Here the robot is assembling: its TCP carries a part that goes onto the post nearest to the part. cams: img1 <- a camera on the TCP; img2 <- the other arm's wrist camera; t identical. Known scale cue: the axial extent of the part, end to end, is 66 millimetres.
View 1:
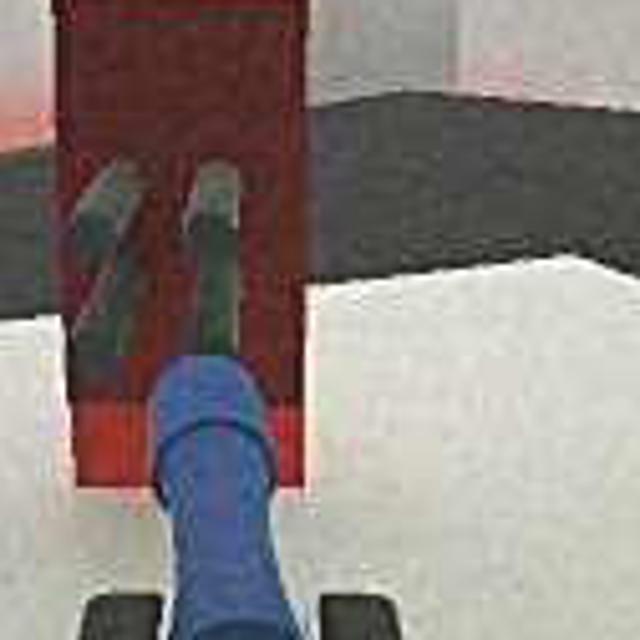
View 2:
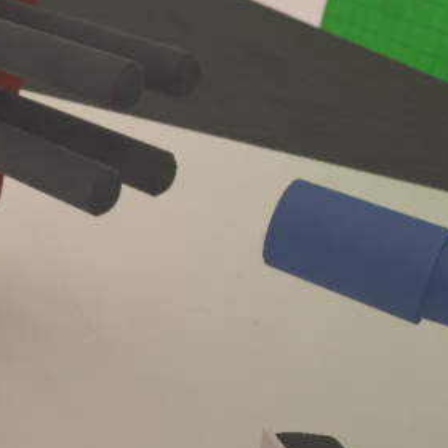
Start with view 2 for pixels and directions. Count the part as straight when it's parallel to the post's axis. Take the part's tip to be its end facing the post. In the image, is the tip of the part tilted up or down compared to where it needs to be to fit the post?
down

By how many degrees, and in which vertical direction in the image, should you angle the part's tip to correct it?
1.7° up

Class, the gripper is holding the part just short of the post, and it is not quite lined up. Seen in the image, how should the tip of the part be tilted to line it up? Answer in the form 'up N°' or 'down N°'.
up 1.7°

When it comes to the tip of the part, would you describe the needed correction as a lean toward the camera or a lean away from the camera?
Away
